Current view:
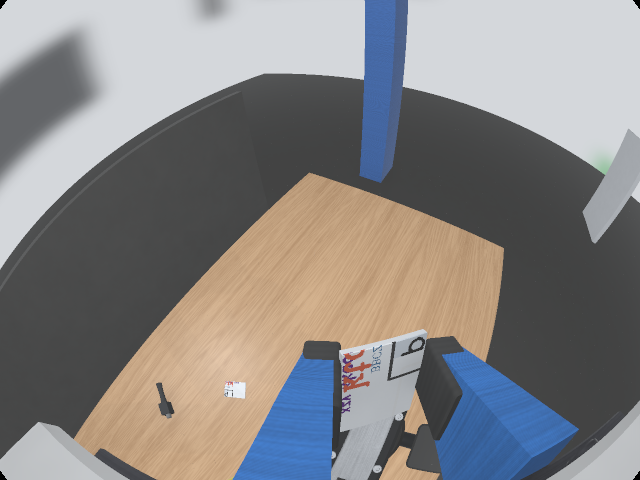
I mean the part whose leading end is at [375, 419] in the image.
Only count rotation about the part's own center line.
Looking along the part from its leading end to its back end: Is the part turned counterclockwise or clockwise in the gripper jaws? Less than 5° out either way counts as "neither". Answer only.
clockwise
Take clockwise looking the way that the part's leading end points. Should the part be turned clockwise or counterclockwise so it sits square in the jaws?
clockwise
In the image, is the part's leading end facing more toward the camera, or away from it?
away
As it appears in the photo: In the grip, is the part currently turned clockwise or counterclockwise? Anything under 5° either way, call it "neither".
counterclockwise
